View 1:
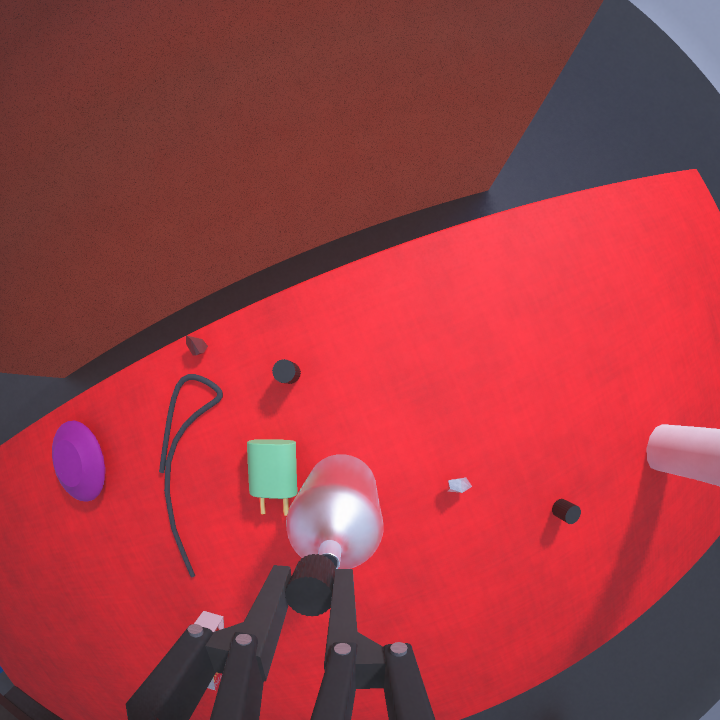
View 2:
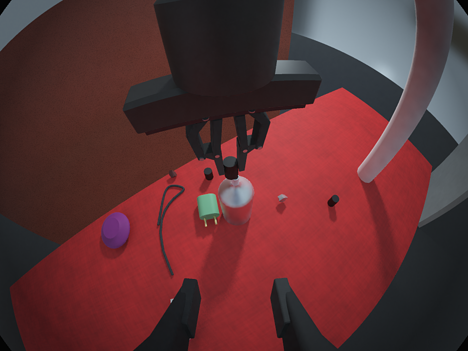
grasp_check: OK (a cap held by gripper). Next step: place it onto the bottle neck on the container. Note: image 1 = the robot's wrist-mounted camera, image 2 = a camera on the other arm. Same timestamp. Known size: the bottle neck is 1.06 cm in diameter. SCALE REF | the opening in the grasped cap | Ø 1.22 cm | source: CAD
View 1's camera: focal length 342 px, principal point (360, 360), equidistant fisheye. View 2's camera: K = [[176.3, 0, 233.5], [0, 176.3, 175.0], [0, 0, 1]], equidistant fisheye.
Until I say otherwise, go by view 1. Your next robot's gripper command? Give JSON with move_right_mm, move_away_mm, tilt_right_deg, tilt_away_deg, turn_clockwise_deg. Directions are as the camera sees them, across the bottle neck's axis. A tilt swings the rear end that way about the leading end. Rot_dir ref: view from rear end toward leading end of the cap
{"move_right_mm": 4.2, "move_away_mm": -1.3, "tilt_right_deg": 1, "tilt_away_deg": 6, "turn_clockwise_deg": 0}
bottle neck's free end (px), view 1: (327, 563)
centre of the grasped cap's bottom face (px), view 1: (316, 571)
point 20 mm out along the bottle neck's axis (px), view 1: (323, 586)
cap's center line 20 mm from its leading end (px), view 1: (310, 592)
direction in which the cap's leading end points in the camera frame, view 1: [-0.01, 0.19, 0.98]
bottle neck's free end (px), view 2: (235, 176)
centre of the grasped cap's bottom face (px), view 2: (231, 174)
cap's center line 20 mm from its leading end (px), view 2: (230, 163)
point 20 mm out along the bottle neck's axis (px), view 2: (234, 167)
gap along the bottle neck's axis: 7.7 mm
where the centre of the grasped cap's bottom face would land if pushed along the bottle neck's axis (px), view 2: (231, 177)
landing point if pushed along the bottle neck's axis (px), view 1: (318, 563)
